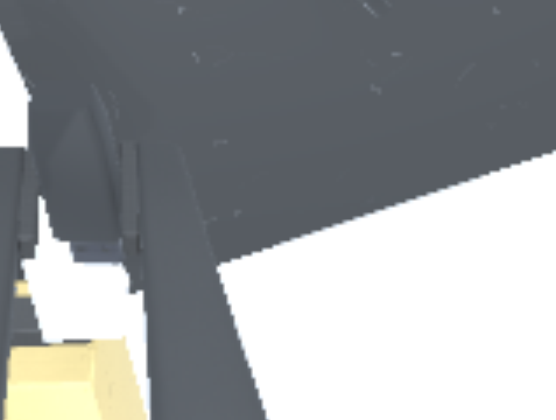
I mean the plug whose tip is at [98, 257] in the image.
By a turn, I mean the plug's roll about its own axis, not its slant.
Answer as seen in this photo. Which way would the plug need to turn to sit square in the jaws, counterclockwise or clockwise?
Counterclockwise
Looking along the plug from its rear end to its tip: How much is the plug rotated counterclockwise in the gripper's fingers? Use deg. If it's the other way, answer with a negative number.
-10
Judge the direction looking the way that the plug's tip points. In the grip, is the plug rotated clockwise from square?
Yes
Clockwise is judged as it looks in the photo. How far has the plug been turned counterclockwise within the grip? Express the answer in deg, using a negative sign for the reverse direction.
-10
